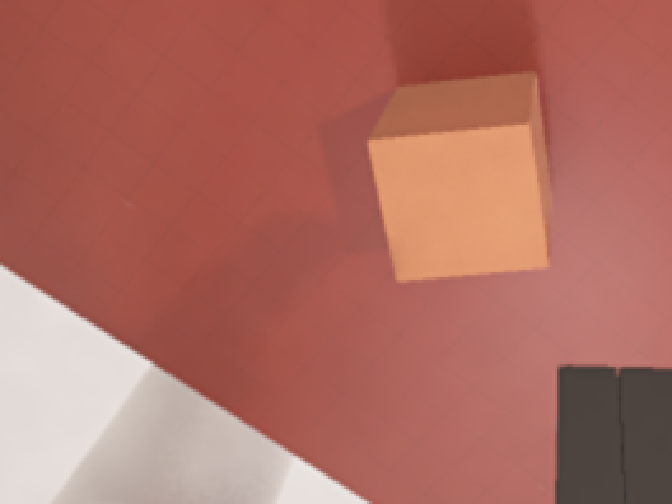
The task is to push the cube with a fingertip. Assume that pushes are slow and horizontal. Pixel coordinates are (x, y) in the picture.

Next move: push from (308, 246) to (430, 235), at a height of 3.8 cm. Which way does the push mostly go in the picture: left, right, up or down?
right

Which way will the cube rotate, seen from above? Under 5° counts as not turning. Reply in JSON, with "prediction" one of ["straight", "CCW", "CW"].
{"prediction": "CCW"}
